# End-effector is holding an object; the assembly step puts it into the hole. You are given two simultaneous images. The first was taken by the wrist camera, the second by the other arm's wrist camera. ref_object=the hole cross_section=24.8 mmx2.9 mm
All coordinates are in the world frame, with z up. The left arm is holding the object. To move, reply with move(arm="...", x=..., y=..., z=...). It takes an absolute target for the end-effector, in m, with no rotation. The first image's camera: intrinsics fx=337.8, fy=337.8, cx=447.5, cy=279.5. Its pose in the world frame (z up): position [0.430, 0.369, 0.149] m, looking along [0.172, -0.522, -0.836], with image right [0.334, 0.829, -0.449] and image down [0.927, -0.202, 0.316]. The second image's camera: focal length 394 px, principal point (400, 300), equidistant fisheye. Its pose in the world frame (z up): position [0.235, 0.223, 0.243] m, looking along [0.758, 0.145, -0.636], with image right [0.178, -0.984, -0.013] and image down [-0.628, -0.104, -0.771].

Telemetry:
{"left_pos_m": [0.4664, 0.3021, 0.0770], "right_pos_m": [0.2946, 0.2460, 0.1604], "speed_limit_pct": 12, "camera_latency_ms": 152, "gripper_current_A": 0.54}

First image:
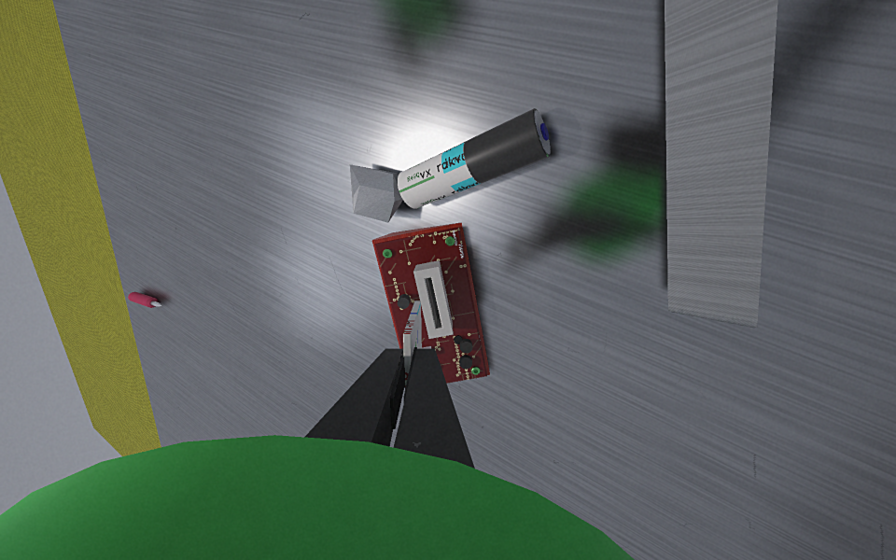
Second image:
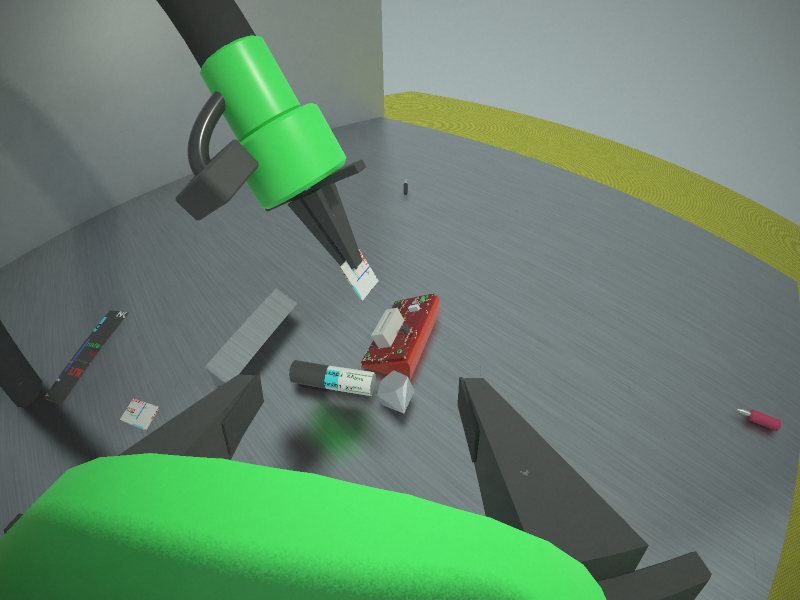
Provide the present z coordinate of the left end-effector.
0.0770
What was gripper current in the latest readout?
0.54 A
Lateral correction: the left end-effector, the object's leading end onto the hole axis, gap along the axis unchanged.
move(arm="left", x=0.4677, y=0.3058, z=0.0750)
